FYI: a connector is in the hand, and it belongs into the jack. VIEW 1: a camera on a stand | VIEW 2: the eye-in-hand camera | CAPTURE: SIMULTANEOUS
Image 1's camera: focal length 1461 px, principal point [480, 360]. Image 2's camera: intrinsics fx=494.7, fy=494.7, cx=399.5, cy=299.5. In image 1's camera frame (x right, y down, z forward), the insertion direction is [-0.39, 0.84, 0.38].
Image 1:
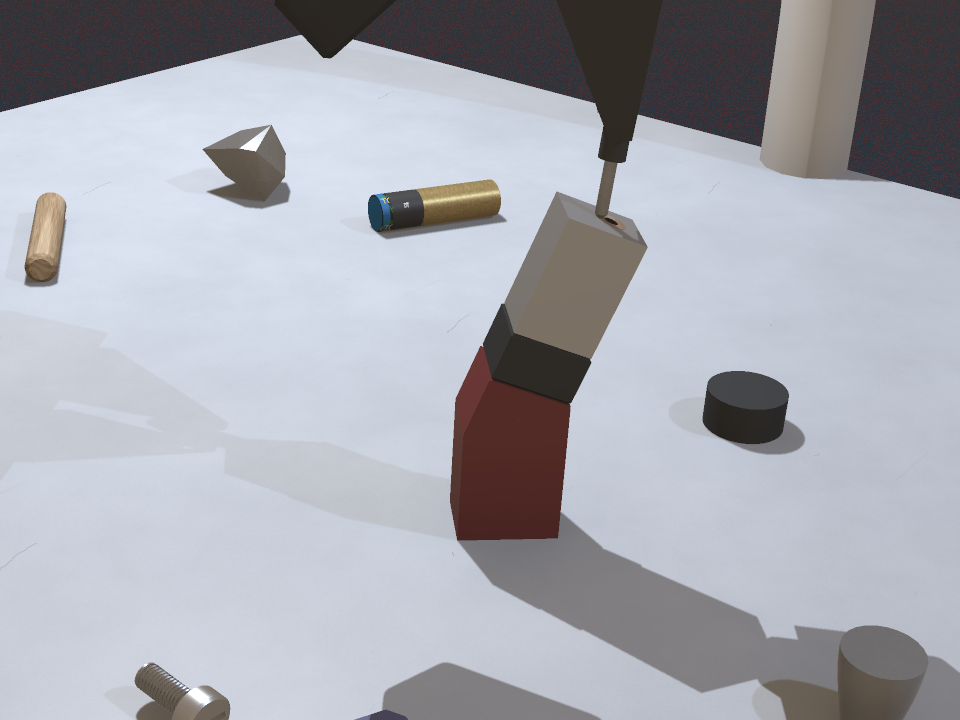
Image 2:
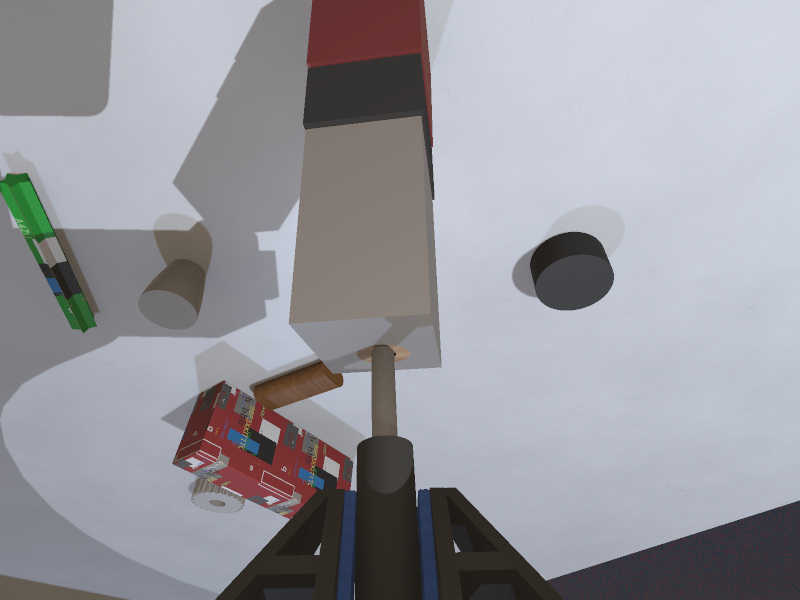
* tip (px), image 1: [600, 215]
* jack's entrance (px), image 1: [611, 221]
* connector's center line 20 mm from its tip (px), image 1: [612, 152]
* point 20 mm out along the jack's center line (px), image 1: [639, 163]
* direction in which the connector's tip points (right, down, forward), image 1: [-0.15, 0.91, 0.38]
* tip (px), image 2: [382, 350]
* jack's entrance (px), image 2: [383, 354]
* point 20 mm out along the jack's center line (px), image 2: [383, 468]
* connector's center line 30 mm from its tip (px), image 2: [387, 531]
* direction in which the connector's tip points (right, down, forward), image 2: [-0.04, -0.76, 0.65]
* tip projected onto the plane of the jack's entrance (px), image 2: [382, 347]
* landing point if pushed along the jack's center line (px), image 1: [600, 216]
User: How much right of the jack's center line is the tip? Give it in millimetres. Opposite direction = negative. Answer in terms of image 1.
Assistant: -3.6
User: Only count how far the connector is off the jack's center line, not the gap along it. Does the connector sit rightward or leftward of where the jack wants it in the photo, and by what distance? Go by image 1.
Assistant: Leftward, 3.6 mm
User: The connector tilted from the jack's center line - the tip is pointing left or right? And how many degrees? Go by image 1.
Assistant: right, 15 degrees
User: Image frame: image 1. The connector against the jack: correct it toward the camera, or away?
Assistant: away
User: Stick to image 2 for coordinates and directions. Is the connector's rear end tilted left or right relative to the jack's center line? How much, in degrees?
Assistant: right, 1 degree
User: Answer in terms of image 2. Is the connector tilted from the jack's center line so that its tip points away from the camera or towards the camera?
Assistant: away
